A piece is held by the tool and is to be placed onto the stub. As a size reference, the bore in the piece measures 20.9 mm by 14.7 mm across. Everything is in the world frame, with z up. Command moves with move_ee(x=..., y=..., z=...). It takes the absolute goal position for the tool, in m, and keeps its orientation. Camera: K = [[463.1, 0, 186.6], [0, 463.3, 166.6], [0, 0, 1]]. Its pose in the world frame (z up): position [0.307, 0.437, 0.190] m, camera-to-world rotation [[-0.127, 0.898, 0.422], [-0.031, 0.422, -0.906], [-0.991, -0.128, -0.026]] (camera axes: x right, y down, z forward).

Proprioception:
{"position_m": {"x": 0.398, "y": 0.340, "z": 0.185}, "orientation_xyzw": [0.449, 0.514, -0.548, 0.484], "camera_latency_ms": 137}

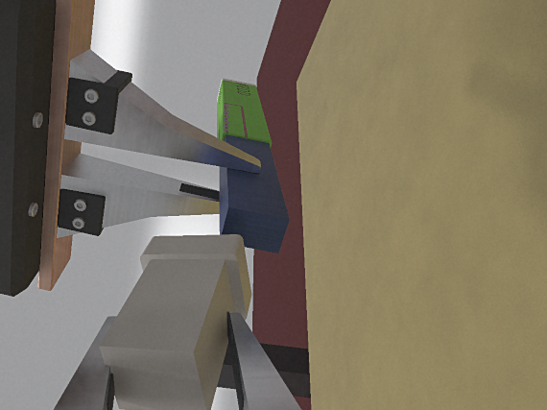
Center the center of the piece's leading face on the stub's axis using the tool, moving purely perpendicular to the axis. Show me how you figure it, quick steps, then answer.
Now at {"x": 0.398, "y": 0.340, "z": 0.185}
Move by {"x": -0.012, "y": 0.000, "z": -0.015}
x: 0.398 - 0.012 = 0.386
y: 0.340 + 0.000 = 0.340
z: 0.185 - 0.015 = 0.170
=> move_ee(x=0.386, y=0.340, z=0.170)
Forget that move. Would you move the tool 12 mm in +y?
move_ee(x=0.398, y=0.352, z=0.185)
